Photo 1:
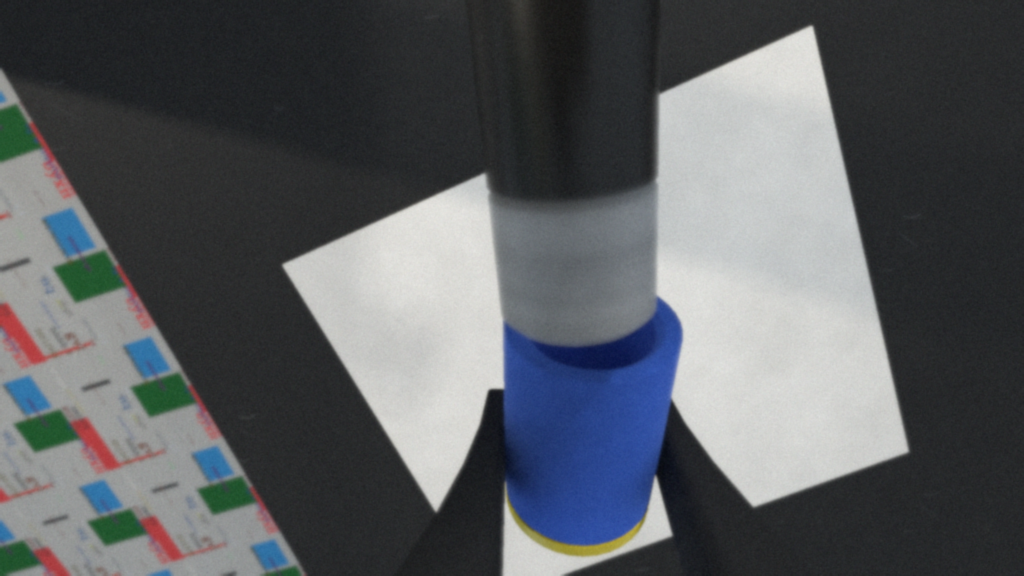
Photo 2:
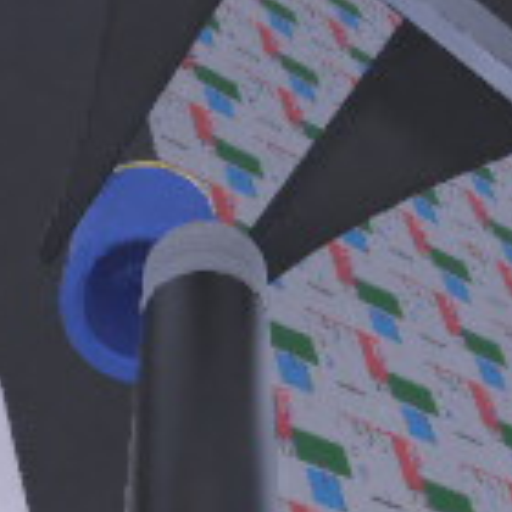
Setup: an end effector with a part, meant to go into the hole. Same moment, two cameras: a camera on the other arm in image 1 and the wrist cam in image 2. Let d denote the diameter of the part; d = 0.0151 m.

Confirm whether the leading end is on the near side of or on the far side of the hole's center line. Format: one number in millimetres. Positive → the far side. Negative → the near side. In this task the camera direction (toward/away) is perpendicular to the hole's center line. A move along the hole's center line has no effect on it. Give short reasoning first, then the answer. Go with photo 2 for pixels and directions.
Photo 2: leading end at x=205, y=275, hole at x=141, y=304
Photo 1: leading end at x=577, y=312, hole at x=591, y=322
Let g be the gap along the axis, d the offset away from photo 2's camera, and s the offset to the right in photo 2
s ≈ 8.0 mm
In photo 2 it looks -4.1 mm out along the axis: 0.31 g + 0.95 d - 0.06 s = -4.1
In photo 1 it looks 0.8 mm out along the axis: 0.81 g + 0.44 d - 0.4 s = 0.8
Solving: g = 8.5 mm, d = -6.6 mm
Final answer: -6.6

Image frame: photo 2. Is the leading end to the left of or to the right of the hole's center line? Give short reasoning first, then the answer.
Leading end at x=205, y=275, hole at x=141, y=304
Gap along the axis ≈ 8.5 mm
Pushed straight in, it lands at x=204, y=255
Its miss has a component of 61.4 px right
Scale that way ≈ 7.72 px/mm
Offset = 61.4 / 7.72 = 8.0 mm
Final answer: Right

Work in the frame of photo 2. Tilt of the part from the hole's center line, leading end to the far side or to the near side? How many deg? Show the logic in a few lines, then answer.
If it were straight, the part would be seen about 17° from end-on
It's seen about 27° from end-on
Its back end leans 27 - 17 = 10° to the far side, so its leading end points to the near side
Final answer: Near side, 10 degrees

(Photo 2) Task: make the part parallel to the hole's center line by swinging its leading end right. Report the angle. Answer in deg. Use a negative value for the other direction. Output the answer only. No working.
-1
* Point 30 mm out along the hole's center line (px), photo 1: x=615, y=61
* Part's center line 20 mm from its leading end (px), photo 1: x=567, y=101
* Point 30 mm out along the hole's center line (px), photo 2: x=135, y=388
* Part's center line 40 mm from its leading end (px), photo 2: x=203, y=461
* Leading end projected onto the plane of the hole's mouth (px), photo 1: x=573, y=377
